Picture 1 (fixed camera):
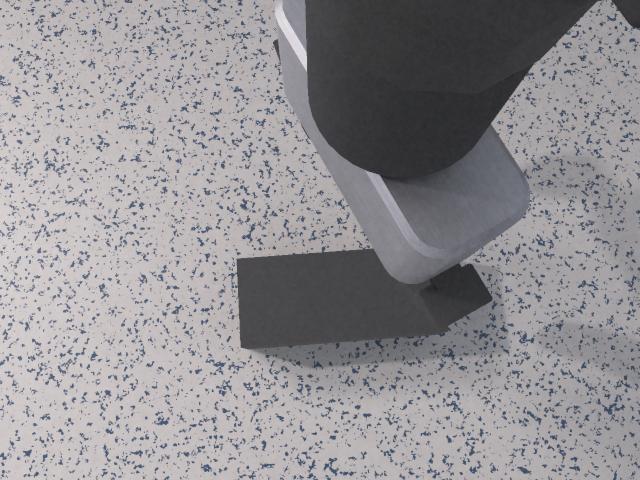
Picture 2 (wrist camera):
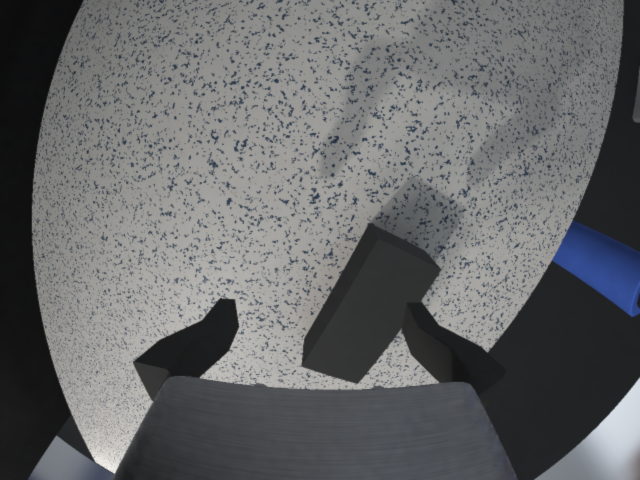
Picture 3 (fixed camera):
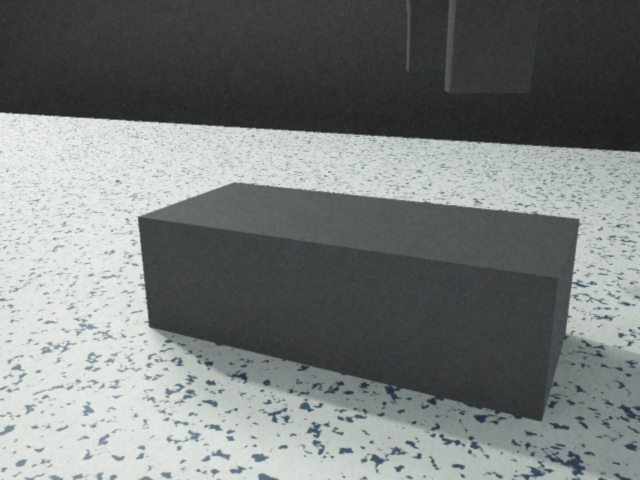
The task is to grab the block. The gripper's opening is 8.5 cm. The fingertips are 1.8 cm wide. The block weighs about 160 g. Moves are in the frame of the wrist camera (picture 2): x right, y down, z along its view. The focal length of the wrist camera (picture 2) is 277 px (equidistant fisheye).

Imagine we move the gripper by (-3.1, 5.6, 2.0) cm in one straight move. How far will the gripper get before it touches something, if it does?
All the way

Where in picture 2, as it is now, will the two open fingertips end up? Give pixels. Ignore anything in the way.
(207, 384) and (339, 394)

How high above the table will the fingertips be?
6.8 cm

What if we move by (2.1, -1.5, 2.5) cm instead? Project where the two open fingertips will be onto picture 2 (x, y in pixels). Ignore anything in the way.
(283, 279) and (425, 280)

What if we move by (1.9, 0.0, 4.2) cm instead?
(284, 298) and (412, 298)

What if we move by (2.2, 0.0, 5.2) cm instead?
(289, 295) and (411, 295)

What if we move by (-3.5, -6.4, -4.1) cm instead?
(130, 175) and (342, 167)

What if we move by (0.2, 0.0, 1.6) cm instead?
(248, 306) and (399, 309)

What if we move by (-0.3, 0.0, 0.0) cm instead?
(232, 313) and (398, 317)

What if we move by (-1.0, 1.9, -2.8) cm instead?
(202, 369) and (397, 377)

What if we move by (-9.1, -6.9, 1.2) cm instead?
(116, 191) and (232, 185)
